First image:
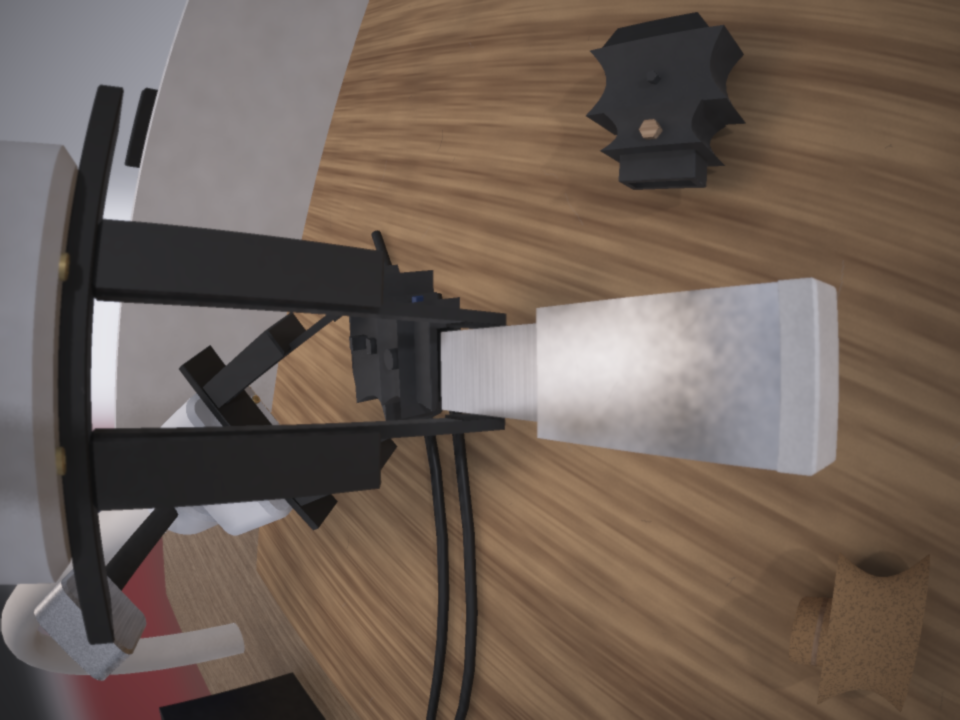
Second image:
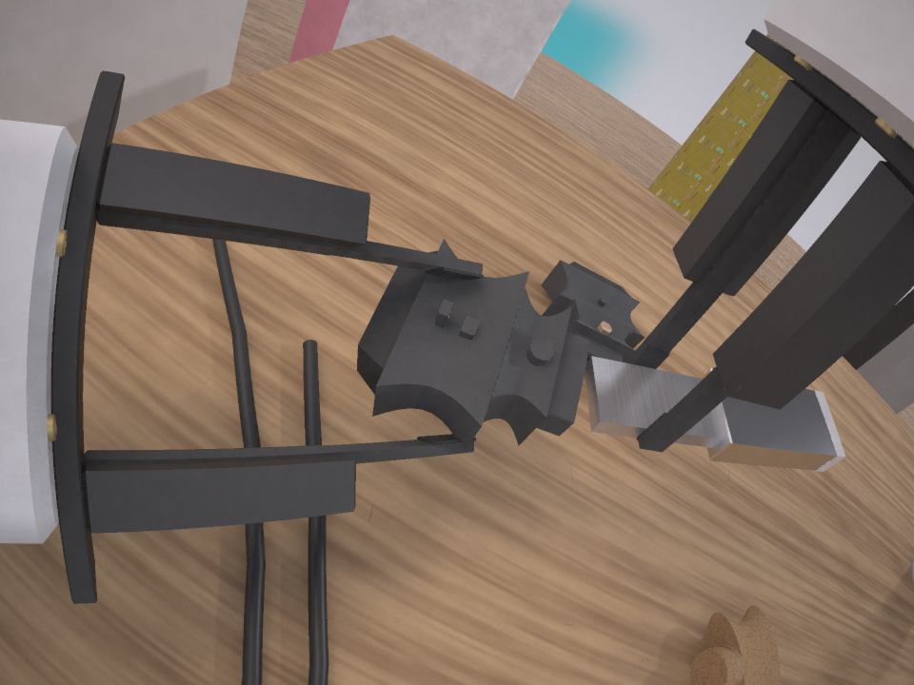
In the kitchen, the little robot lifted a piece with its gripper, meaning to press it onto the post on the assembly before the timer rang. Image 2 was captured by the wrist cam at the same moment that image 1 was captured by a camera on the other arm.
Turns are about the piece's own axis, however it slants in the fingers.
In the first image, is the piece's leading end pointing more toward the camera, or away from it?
toward
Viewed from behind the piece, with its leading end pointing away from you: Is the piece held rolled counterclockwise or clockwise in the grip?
counterclockwise
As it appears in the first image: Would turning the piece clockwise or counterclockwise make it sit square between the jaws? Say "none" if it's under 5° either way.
counterclockwise
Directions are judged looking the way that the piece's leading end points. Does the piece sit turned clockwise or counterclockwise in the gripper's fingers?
counterclockwise
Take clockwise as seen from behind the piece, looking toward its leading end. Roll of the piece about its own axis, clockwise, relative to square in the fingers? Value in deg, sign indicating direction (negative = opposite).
-30
